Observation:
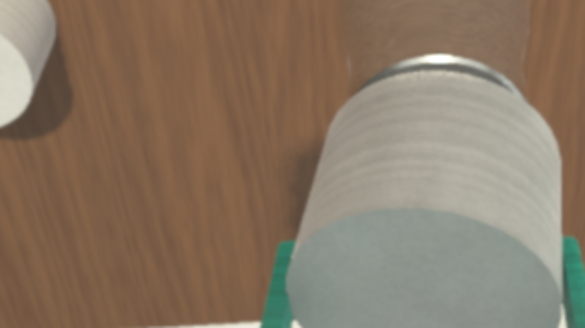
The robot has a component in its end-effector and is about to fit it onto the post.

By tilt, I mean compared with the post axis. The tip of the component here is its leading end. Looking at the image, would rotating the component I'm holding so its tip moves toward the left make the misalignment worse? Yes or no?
No

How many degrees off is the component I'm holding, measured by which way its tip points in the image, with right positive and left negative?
6°

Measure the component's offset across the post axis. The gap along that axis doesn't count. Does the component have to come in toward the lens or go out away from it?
out

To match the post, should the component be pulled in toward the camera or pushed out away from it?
Pushed out

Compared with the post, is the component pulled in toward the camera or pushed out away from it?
Pulled in
